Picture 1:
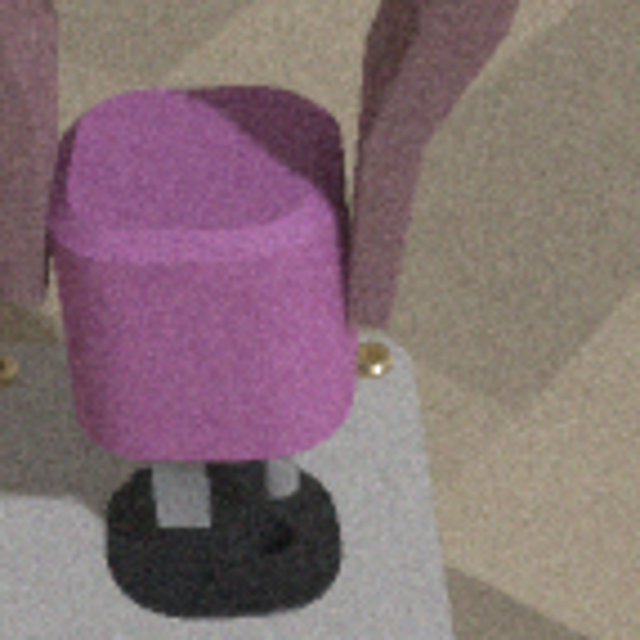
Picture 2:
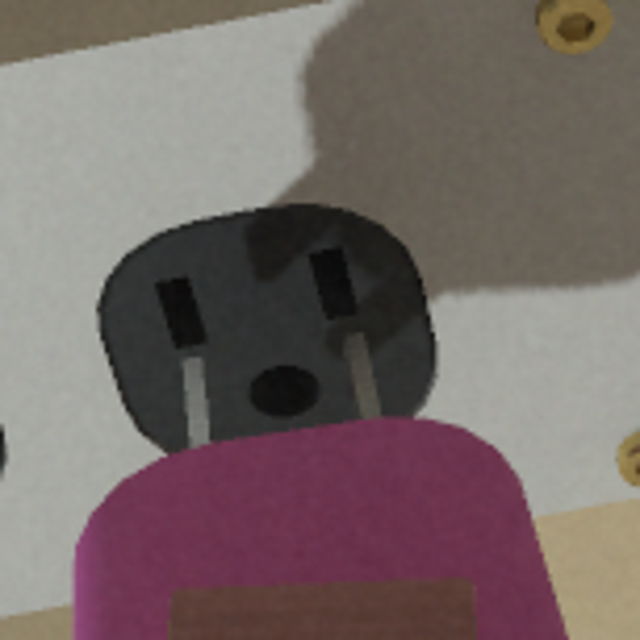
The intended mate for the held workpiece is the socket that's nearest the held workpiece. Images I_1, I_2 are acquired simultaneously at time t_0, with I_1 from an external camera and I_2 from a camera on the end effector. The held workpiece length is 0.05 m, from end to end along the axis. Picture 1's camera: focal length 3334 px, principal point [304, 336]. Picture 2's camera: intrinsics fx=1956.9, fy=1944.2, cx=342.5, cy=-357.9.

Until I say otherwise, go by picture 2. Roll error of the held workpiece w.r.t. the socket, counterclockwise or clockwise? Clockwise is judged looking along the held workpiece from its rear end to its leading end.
Clockwise
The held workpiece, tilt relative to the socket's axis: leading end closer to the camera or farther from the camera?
Farther
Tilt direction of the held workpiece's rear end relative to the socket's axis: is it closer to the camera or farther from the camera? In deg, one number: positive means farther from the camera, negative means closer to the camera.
-7
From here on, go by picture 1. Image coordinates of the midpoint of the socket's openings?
[223, 536]
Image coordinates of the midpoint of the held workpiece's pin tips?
[231, 488]
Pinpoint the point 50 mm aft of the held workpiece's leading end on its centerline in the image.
[194, 158]
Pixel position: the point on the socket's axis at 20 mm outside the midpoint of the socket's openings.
[227, 423]
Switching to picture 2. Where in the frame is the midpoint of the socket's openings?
[270, 342]
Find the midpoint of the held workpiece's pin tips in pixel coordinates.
[281, 426]
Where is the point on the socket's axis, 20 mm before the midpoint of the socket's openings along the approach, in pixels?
[279, 549]
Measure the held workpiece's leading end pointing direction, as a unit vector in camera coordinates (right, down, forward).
[-0.14, -0.33, 0.93]
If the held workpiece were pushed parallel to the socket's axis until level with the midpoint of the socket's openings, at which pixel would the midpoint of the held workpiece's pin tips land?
[277, 348]
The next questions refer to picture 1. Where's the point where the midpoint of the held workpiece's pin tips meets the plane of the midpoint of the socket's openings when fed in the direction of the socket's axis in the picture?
[229, 533]
